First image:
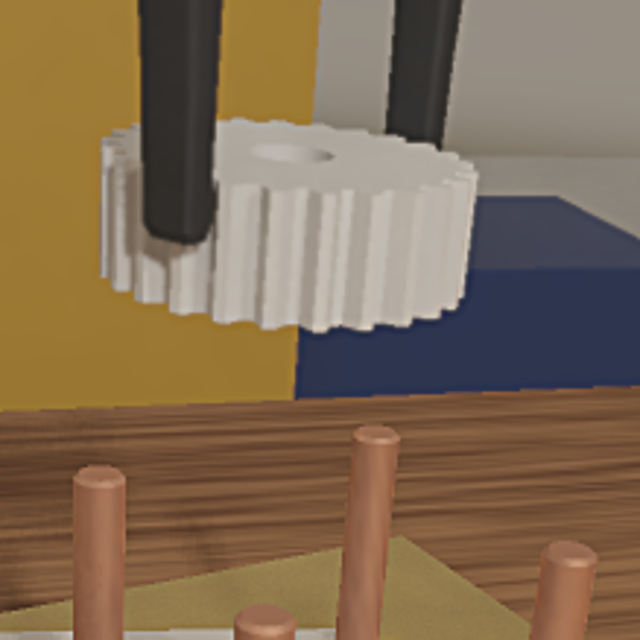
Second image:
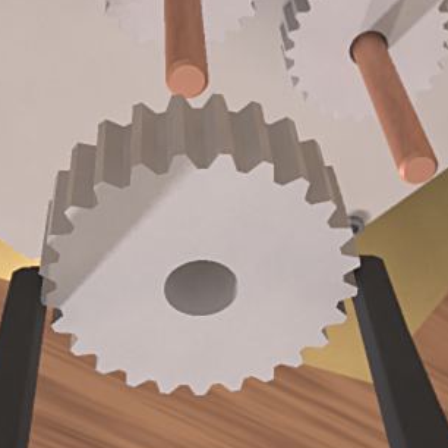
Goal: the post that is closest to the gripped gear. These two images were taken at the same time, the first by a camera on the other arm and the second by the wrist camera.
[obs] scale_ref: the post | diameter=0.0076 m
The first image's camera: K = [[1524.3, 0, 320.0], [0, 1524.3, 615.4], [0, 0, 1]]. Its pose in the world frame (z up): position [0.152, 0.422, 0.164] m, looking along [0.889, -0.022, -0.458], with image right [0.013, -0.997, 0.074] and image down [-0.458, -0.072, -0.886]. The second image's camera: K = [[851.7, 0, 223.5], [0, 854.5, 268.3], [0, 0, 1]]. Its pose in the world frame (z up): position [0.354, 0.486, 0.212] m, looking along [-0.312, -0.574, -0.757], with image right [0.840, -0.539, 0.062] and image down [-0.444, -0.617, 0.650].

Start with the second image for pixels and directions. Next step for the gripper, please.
Shift the gripped gear 0.8 mm farther from the camera. Then slide it straight on.
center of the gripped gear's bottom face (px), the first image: [281, 277]
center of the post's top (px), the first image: [265, 615]
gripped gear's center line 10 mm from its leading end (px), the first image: [288, 184]
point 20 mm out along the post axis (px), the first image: [275, 462]
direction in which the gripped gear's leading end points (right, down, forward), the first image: [-0.08, 0.89, 0.45]
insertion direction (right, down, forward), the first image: [-0.07, 0.89, 0.46]
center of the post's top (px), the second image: [187, 81]
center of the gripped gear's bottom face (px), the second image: [196, 223]
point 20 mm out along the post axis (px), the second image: [191, 143]
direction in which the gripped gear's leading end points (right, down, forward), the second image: [-0.07, -0.65, 0.76]
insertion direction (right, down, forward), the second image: [-0.06, -0.65, 0.76]
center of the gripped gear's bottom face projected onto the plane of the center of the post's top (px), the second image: [187, 76]
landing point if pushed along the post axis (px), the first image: [260, 613]
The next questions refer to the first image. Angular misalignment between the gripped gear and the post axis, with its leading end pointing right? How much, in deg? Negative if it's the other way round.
-0.3
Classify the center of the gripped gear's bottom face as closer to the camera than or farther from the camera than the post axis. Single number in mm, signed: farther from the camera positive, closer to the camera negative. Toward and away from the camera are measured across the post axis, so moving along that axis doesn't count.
+0.5
